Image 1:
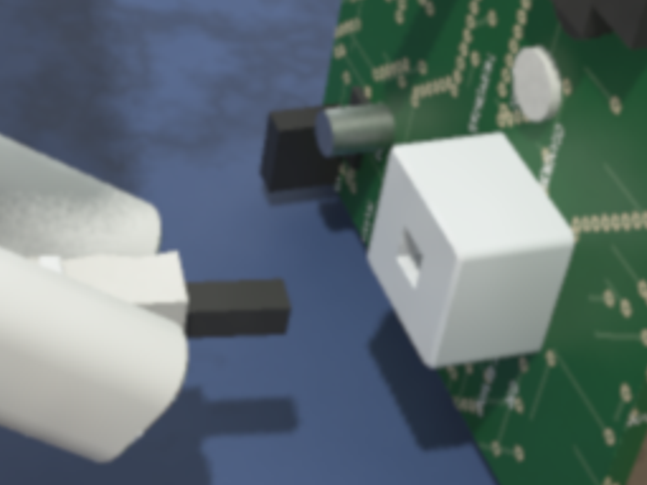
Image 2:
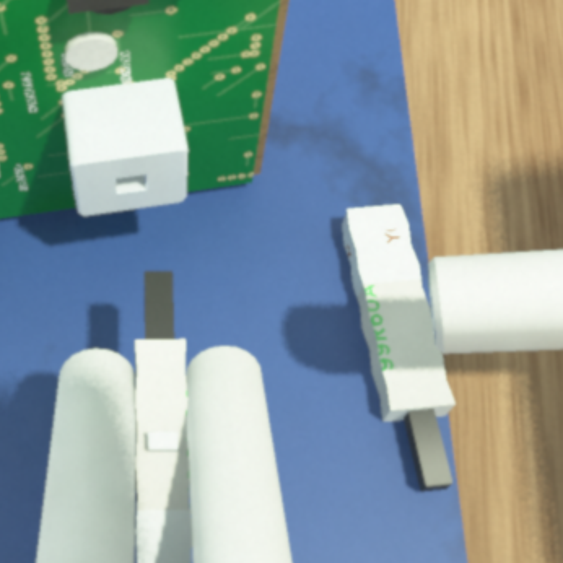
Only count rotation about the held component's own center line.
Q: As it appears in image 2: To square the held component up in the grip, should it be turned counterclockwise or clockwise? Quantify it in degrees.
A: 2° counterclockwise
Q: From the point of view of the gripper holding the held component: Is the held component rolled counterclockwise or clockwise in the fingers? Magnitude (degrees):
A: 2° clockwise
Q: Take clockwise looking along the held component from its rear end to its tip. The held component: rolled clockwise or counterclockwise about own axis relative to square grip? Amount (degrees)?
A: 2° clockwise
